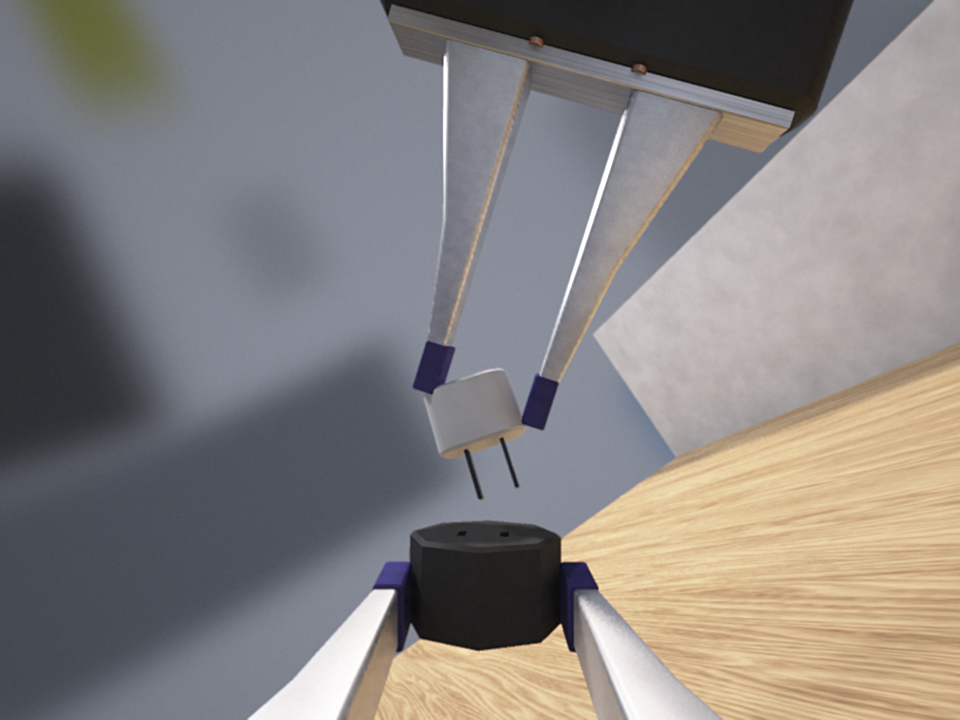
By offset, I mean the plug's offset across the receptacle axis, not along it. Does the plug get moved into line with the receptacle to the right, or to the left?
left
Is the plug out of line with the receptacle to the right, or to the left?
right
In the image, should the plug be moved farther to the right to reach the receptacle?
No
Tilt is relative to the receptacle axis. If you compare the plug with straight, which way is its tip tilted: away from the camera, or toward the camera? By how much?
Toward the camera, 11 degrees
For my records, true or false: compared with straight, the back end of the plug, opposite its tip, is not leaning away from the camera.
False
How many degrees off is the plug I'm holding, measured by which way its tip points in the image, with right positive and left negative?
18°
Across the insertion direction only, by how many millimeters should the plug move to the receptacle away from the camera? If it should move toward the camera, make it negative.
-18.6 mm
